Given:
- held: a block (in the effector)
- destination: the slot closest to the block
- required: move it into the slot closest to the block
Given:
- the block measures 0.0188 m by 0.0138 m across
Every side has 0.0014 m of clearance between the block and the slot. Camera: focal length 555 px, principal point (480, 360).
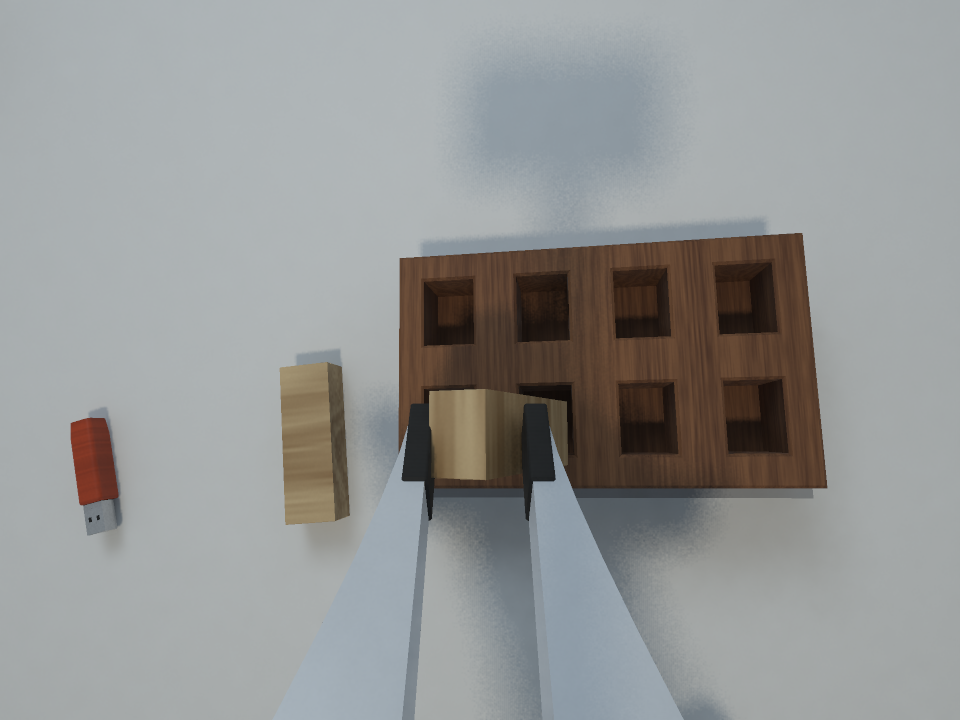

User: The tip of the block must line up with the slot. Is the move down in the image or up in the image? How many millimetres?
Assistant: up, 4.0 mm
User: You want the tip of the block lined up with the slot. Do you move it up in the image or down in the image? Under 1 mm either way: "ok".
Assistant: up
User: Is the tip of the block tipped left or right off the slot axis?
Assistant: right
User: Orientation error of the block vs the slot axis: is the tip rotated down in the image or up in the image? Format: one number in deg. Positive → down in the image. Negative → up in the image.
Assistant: 0
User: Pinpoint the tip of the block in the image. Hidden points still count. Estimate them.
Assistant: (545, 433)
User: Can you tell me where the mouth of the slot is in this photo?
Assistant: (545, 420)
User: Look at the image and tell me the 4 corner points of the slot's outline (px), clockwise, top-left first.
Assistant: (518, 386), (571, 384), (574, 455), (520, 455)
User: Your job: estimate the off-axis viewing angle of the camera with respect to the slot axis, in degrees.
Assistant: 2°
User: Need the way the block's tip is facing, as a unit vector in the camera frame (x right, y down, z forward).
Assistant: [0.44, 0.11, 0.89]
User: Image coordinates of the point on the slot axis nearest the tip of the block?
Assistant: (545, 419)
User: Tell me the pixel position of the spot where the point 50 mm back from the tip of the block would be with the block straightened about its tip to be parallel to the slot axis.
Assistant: (538, 431)
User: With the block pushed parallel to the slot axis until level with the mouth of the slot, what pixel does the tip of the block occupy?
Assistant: (546, 433)
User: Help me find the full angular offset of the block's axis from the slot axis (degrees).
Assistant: 17°
